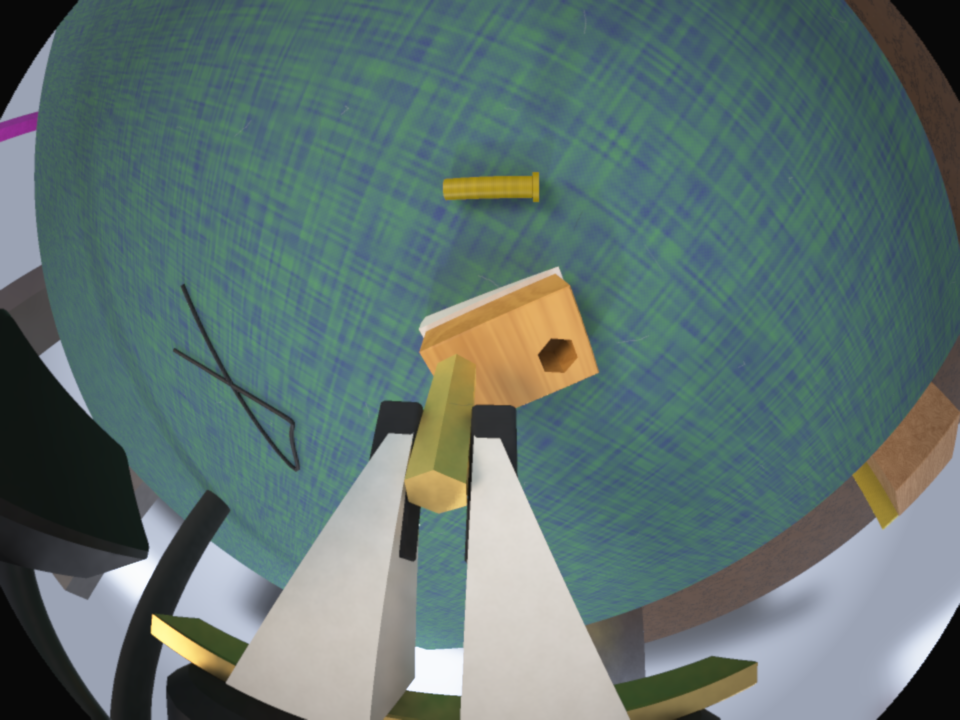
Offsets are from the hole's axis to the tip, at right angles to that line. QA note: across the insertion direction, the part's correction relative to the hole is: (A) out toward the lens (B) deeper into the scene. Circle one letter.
B

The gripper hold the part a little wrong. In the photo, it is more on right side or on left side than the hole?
Left side

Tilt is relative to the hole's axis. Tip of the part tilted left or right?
Right
